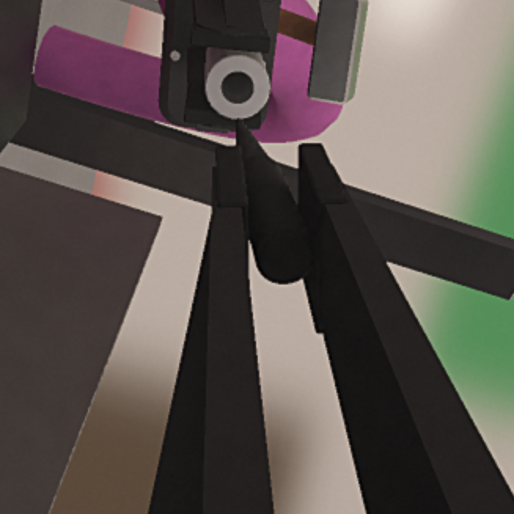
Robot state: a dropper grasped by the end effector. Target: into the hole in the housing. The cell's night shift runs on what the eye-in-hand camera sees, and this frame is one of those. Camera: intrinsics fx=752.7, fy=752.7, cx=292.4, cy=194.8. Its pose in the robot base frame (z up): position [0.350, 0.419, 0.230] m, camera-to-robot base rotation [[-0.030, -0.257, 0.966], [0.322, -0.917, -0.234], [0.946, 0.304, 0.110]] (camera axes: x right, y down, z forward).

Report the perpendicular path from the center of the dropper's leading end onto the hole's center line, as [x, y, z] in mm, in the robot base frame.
[-0.1, 1.8, 0.2]
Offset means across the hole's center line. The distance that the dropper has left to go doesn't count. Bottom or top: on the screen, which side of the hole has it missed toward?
bottom
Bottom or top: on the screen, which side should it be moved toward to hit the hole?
top
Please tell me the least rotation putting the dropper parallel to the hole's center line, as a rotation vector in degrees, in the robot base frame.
[0, -3, 1]
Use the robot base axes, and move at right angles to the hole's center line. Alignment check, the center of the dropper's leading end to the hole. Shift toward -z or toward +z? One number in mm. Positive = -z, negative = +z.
-0.2
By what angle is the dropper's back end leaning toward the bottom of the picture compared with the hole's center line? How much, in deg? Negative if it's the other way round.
0
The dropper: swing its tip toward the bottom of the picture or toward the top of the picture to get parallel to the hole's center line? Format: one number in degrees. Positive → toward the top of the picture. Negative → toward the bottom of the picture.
0
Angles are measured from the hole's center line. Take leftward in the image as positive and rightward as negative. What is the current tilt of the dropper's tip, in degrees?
3°
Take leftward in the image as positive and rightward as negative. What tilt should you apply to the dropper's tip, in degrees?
-3°
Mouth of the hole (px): (237, 87)
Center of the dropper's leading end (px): (238, 121)
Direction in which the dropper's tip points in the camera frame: [-0.16, -0.37, 0.92]
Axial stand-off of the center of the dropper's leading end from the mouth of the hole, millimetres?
Unclear from nearly end-on: probably 21 to 47 mm. A side view would settle it.
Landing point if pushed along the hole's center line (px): (235, 92)
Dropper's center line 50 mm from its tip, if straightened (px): (246, 183)
